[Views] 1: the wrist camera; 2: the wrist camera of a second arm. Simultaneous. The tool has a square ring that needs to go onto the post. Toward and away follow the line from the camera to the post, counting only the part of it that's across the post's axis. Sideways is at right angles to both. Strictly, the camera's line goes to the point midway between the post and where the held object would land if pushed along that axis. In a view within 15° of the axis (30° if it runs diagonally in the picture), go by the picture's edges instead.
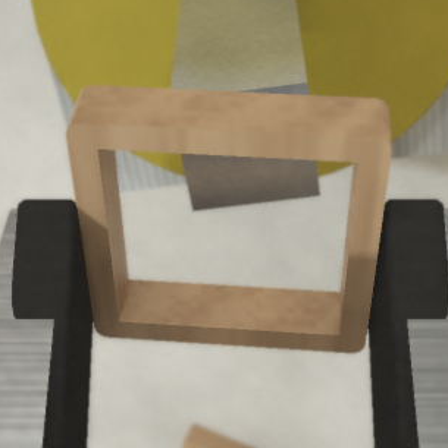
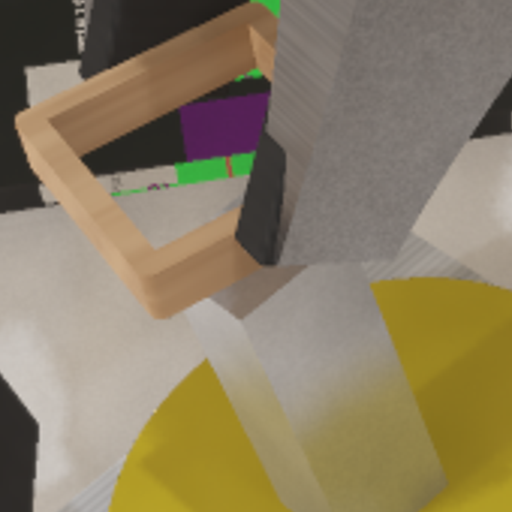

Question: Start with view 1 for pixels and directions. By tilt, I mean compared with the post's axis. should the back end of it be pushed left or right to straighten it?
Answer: right

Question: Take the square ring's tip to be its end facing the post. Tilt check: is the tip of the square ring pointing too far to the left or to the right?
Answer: right

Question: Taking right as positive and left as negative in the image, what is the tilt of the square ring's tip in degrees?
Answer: 5.2°

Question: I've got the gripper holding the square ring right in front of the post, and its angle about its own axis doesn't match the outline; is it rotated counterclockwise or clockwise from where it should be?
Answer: It's rotated 8.5° clockwise from where it should be.

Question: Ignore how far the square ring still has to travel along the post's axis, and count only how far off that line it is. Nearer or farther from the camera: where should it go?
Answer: farther

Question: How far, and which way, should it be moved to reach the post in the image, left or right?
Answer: 2 mm right

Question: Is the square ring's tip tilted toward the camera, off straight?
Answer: Yes.

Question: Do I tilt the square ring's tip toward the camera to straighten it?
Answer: No.
